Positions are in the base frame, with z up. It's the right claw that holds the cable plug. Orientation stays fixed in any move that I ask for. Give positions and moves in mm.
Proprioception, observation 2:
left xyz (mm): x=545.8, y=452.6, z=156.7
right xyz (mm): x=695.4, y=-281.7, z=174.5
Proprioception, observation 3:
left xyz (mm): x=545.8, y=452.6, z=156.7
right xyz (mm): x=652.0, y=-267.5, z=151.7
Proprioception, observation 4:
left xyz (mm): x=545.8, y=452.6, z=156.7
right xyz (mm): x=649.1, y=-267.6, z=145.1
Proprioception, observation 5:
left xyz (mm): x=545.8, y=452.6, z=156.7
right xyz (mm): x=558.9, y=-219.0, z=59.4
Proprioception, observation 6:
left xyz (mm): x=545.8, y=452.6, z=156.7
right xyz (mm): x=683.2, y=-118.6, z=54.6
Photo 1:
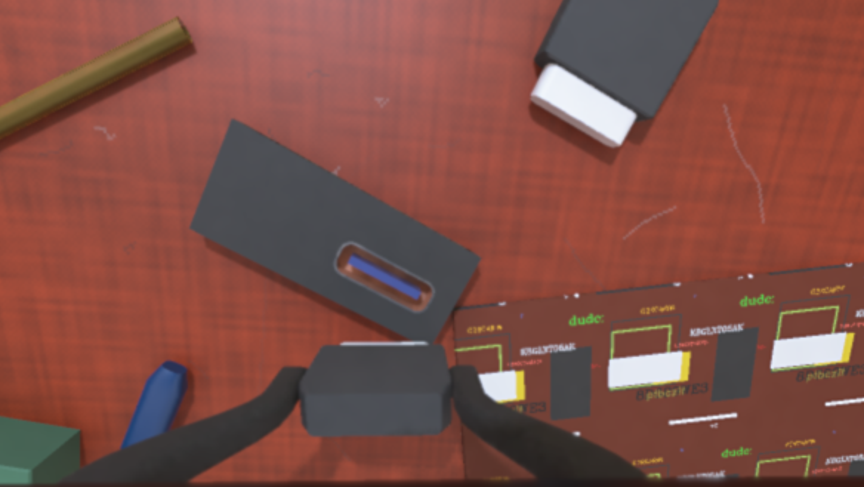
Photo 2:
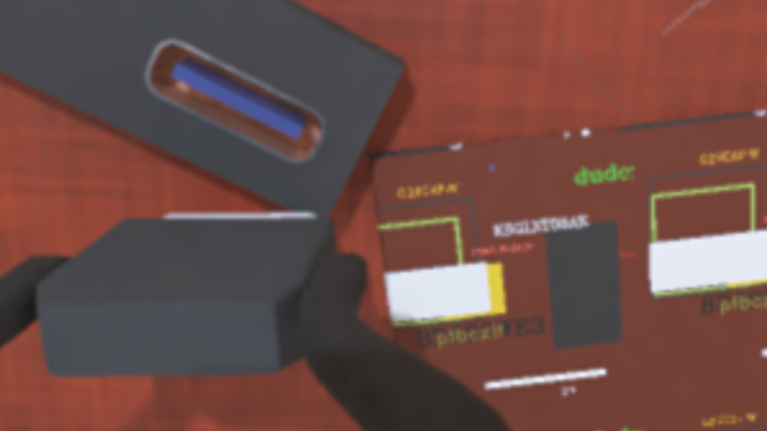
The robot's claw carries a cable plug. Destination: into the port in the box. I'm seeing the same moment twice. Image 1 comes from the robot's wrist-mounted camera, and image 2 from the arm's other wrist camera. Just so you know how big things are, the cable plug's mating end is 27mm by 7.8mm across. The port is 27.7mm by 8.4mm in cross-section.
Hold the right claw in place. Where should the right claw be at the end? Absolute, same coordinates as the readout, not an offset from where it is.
x=683.2, y=-118.6, z=54.6

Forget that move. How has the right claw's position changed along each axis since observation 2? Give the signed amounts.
x=-12.2, y=163.1, z=-119.9
